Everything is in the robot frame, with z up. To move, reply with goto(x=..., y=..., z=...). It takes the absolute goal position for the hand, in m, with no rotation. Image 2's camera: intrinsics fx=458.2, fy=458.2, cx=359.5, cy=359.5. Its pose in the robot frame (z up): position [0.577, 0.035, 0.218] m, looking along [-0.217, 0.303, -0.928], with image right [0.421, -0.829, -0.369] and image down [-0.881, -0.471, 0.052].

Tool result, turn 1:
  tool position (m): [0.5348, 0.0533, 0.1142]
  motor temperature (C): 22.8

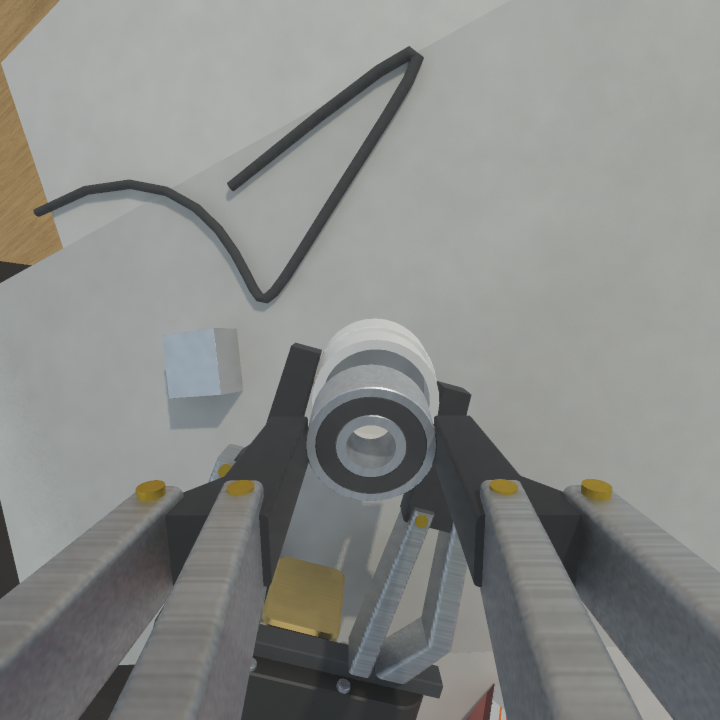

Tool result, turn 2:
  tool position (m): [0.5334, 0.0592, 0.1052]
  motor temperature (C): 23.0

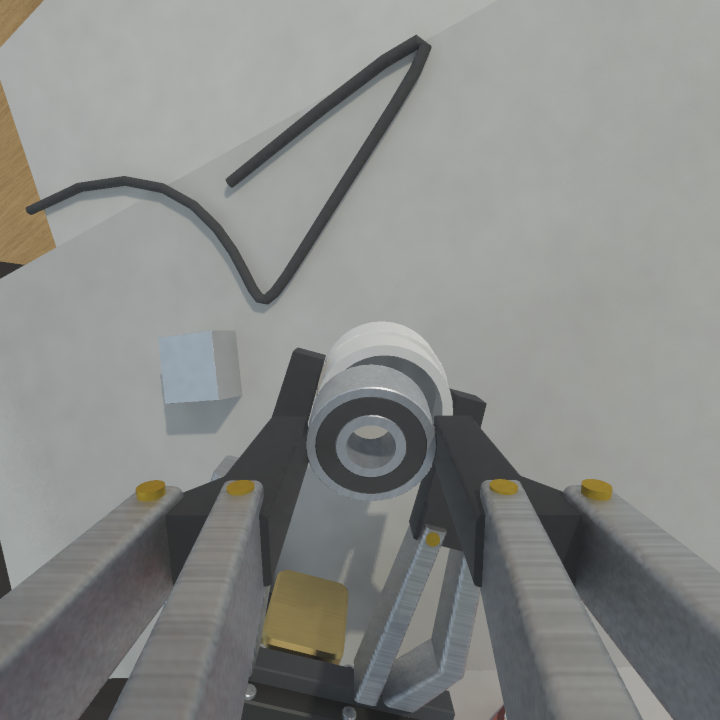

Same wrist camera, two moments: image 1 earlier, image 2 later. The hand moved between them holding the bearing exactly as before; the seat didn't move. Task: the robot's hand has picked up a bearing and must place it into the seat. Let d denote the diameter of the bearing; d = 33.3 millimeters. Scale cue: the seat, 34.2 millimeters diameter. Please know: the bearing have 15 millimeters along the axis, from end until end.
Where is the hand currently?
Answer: [0.5334, 0.0592, 0.1052]
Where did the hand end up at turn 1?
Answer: [0.5348, 0.0533, 0.1142]
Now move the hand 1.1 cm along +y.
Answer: goto(x=0.5334, y=0.0702, z=0.1052)
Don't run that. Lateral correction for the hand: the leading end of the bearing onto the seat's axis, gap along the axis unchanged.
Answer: goto(x=0.5354, y=0.0560, z=0.1039)
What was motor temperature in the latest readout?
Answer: 23.0 C
